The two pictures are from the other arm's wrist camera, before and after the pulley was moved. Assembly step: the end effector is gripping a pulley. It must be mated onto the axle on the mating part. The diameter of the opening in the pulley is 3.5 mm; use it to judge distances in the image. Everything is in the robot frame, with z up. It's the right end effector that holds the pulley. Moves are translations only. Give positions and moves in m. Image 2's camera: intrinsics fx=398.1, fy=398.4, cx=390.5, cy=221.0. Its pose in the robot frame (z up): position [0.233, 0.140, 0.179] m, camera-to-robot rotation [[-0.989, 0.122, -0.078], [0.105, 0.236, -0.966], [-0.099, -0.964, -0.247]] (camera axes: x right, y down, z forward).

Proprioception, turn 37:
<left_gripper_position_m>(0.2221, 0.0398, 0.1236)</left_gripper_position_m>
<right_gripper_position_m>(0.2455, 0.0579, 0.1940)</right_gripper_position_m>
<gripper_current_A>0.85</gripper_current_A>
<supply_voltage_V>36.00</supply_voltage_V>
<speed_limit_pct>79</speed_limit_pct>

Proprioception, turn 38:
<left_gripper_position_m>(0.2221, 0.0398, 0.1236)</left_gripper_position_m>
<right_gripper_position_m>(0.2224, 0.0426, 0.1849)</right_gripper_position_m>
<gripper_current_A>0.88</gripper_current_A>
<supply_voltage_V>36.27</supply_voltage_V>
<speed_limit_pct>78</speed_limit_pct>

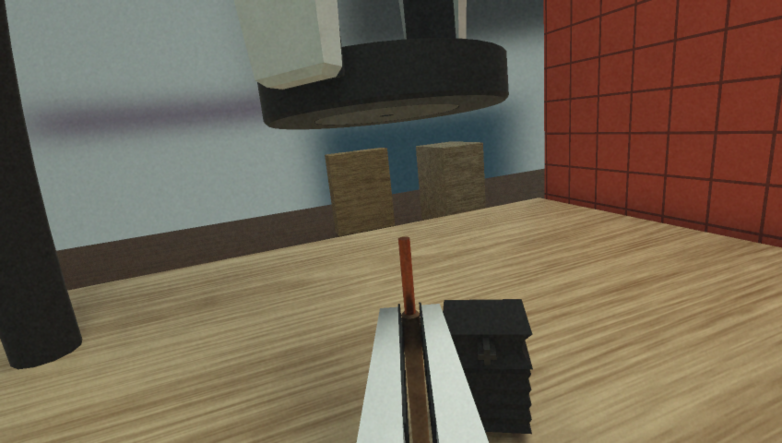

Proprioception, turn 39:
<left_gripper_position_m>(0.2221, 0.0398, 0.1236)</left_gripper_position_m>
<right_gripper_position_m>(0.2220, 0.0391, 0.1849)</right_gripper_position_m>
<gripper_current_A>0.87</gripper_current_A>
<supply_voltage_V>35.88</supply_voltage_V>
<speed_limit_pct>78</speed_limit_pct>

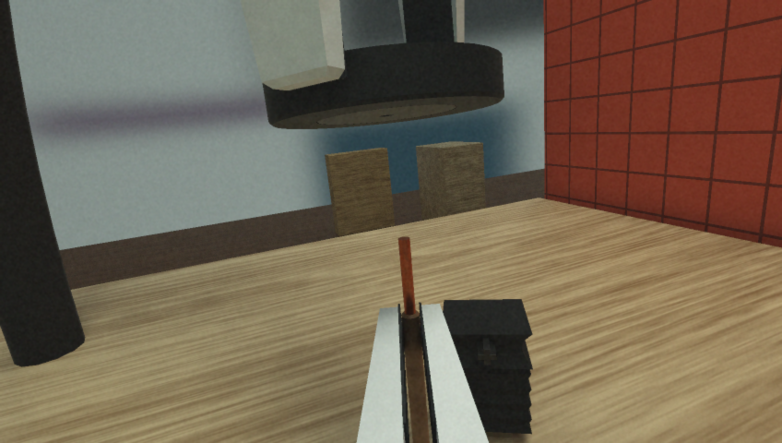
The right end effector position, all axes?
(0.2220, 0.0391, 0.1849)
